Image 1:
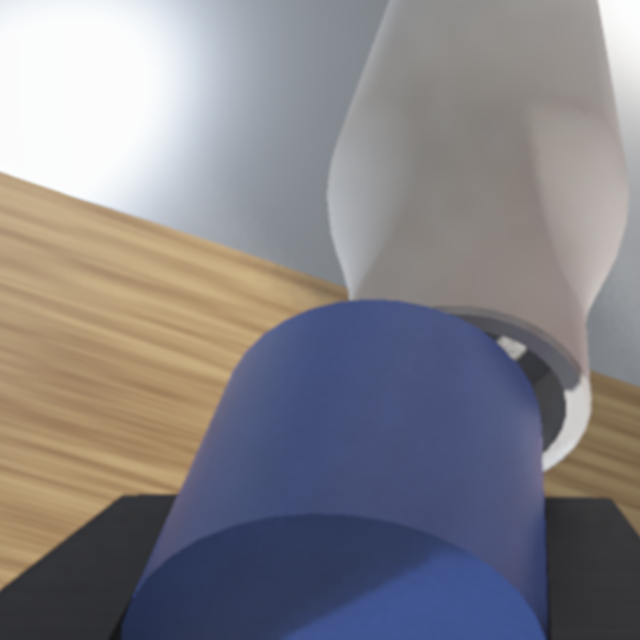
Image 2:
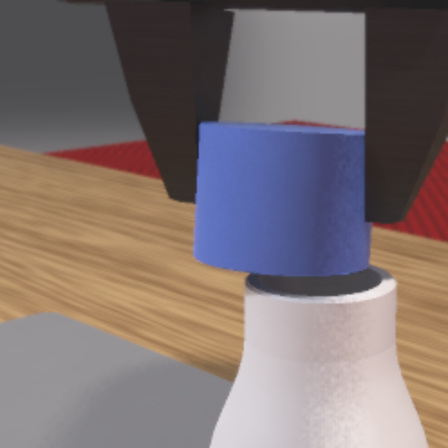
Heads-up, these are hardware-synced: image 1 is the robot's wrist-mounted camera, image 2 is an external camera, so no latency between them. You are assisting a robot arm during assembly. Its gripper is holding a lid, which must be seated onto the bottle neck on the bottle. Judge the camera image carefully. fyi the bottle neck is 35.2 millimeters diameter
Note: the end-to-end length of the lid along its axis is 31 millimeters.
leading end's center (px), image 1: (382, 429)
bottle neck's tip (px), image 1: (458, 408)
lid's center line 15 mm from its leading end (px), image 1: (363, 528)
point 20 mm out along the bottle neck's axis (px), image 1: (444, 552)
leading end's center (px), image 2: (281, 260)
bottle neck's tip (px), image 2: (320, 277)
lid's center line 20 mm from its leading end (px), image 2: (286, 175)
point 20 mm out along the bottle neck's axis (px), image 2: (320, 193)
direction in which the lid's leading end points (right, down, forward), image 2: [-0.06, 1.00, 0.07]
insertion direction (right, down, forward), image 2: [0.00, 0.98, 0.17]
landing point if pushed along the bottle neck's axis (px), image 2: (281, 273)
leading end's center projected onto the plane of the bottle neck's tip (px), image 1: (386, 408)

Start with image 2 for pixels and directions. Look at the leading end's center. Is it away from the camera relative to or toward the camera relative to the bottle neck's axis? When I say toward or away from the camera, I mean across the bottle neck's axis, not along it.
away

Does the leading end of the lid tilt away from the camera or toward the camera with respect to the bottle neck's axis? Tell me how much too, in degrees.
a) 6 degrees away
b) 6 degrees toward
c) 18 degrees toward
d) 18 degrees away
b

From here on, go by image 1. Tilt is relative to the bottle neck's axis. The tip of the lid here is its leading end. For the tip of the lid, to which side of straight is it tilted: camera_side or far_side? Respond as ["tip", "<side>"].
["tip", "far_side"]

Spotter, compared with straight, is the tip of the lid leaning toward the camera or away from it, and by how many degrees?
Away from the camera, 7°
